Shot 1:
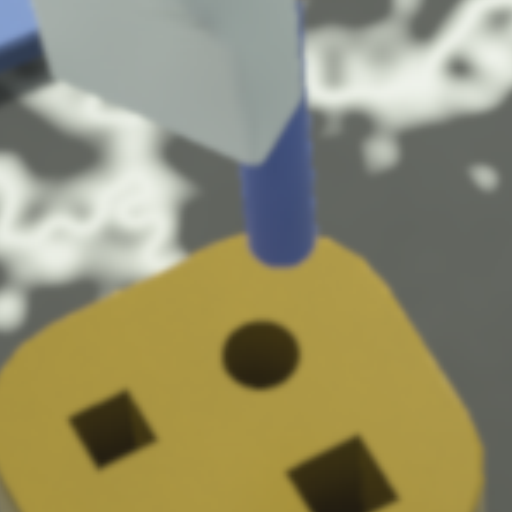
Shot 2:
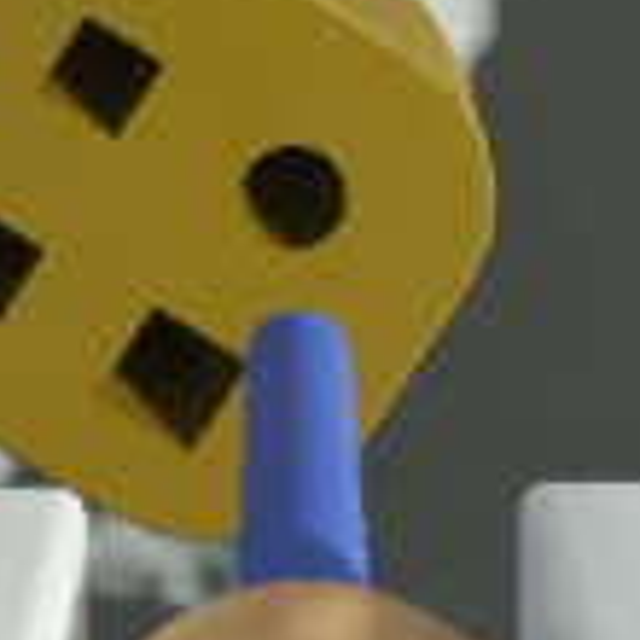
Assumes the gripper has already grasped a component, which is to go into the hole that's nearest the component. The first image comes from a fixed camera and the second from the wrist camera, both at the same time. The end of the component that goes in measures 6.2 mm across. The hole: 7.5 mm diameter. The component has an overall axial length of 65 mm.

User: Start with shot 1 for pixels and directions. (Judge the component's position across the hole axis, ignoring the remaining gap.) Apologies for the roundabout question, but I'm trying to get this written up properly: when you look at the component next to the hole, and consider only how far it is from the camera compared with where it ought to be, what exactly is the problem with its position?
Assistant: It's too close to the camera
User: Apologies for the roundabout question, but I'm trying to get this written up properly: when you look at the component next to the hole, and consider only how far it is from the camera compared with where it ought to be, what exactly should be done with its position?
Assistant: Move it farther from the camera
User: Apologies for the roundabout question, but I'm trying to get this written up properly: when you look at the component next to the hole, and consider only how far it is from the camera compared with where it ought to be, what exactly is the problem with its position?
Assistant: It's too close to the camera
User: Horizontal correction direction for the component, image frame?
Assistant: left
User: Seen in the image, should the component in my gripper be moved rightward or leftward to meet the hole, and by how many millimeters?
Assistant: Leftward, 2.8 mm
